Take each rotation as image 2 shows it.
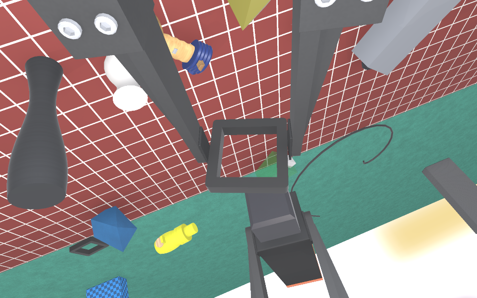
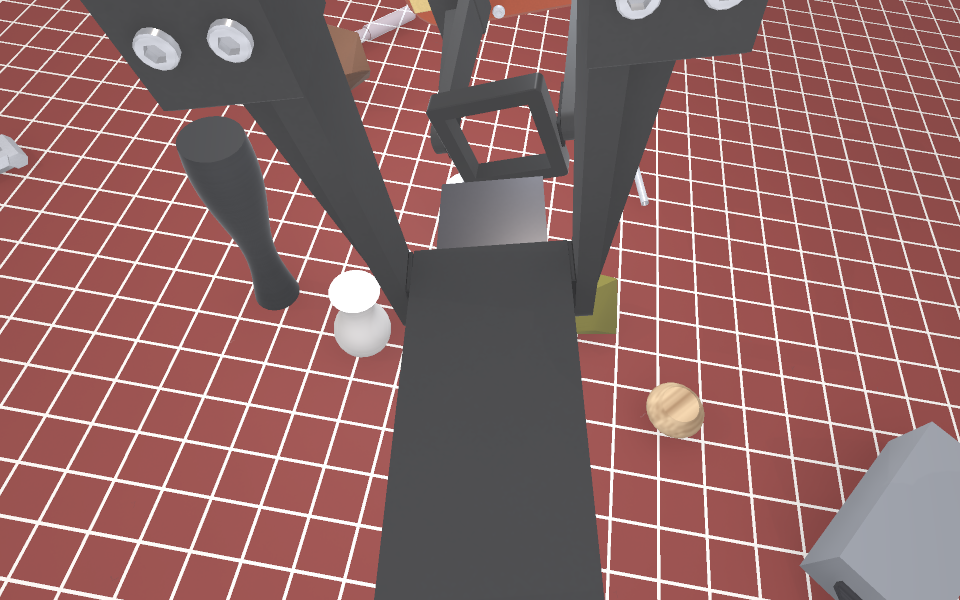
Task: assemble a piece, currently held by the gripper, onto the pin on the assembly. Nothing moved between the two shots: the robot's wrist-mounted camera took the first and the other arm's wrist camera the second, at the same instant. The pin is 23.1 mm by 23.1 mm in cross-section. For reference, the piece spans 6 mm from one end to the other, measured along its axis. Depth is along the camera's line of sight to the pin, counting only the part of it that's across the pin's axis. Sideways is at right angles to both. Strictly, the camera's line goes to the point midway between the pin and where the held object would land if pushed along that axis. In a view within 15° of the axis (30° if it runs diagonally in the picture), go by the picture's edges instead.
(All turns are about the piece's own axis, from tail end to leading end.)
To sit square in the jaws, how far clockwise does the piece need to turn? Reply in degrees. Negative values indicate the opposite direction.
4
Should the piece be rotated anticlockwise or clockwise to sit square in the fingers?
Clockwise
